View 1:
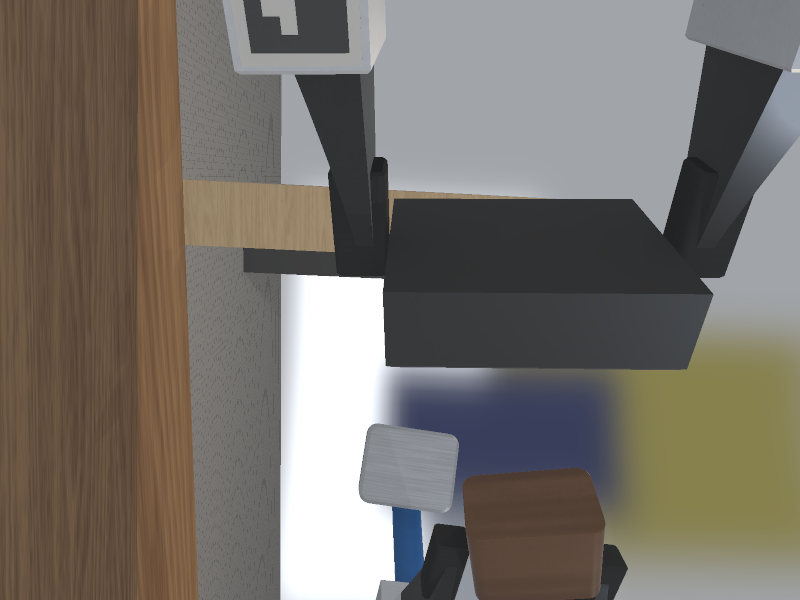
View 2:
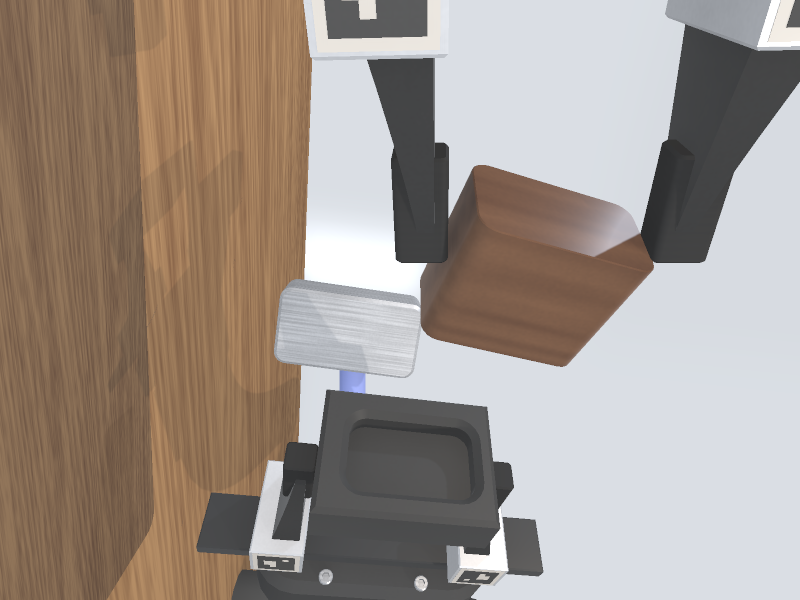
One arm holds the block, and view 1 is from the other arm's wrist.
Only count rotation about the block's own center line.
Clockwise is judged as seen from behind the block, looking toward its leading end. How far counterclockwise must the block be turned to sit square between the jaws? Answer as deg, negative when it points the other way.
-2
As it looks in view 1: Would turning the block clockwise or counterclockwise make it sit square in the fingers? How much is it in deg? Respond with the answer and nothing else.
2° counterclockwise
